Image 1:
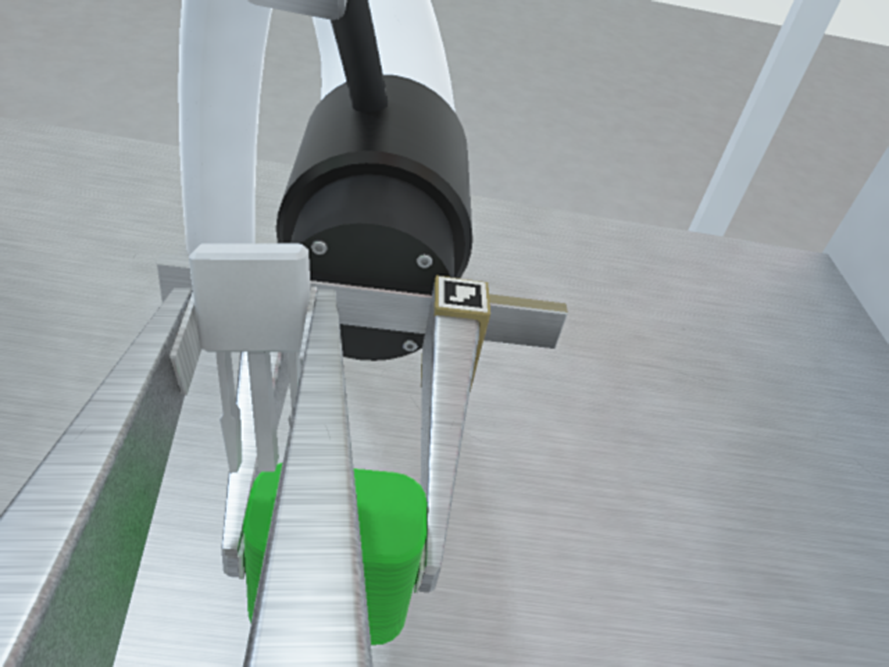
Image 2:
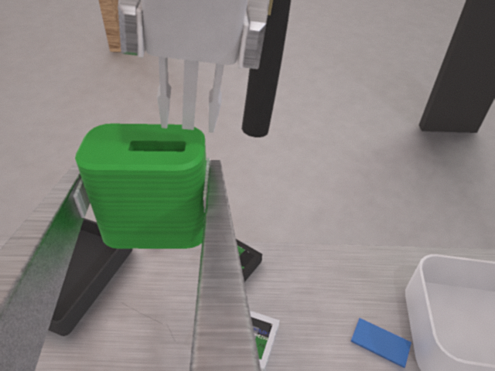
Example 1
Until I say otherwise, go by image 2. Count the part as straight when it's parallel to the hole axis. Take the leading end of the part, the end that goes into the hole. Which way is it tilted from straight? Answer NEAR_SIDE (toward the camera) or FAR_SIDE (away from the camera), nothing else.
FAR_SIDE
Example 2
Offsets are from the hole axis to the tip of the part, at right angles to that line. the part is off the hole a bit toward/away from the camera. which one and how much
toward, 3 mm
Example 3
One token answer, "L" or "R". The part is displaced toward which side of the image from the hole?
R
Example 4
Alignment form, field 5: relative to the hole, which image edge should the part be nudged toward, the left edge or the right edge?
Left edge
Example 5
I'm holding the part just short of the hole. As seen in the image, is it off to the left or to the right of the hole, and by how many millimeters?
To the right, 10 mm
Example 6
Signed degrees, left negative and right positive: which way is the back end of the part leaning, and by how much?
+3.9°
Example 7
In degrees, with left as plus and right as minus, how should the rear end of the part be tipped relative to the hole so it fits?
+3.9°
